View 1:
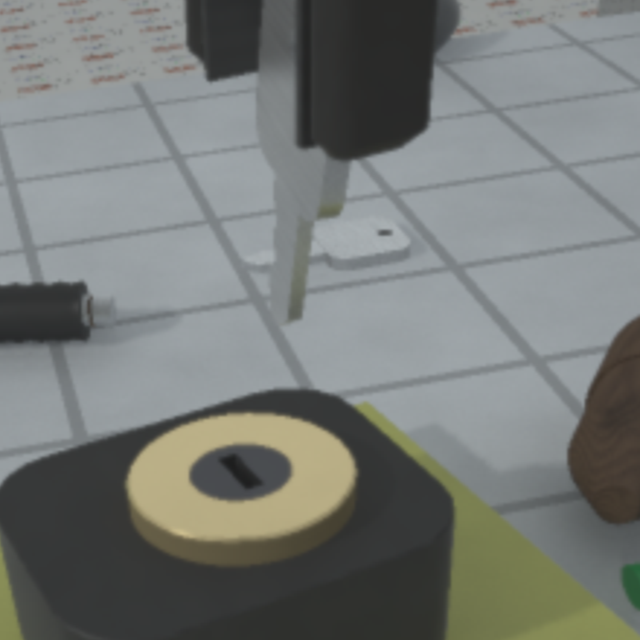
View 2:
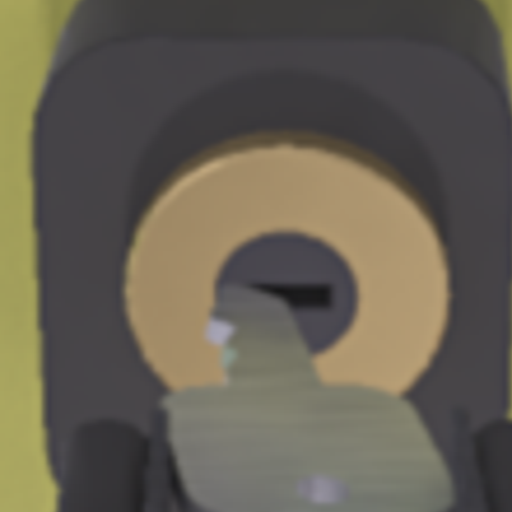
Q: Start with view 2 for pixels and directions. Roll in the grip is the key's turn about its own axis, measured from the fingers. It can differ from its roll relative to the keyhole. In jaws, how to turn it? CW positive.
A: -5.8°
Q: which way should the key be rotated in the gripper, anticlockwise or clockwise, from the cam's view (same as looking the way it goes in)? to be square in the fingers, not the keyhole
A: anticlockwise
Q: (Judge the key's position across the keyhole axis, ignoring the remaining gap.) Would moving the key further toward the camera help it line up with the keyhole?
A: No
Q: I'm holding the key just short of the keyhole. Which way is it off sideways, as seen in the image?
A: Left.
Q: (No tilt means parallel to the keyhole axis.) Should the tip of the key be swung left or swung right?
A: It should be swung right.
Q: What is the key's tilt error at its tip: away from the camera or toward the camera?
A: The tip is off by 2.0° away from the camera.
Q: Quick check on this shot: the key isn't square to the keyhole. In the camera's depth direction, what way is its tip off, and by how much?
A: Away from the camera, 2.0°
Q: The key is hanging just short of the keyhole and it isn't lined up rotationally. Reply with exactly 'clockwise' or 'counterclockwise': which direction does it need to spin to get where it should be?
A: counterclockwise
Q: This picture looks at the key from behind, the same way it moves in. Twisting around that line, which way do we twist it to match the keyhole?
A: Counterclockwise.
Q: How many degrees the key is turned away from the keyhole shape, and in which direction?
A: 5.8° clockwise
